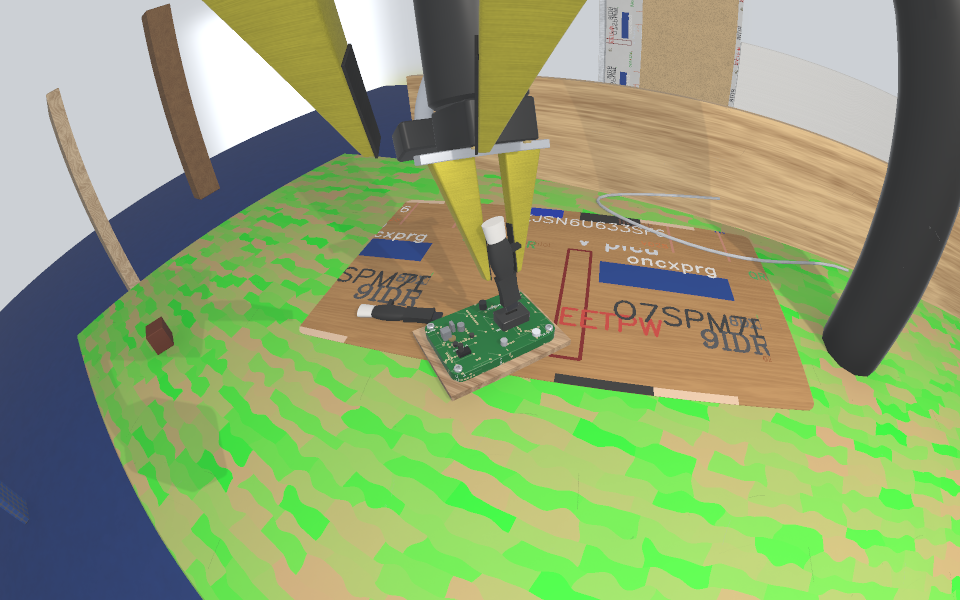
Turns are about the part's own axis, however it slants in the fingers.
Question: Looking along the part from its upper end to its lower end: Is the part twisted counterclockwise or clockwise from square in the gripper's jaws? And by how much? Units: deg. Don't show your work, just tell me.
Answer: 0°
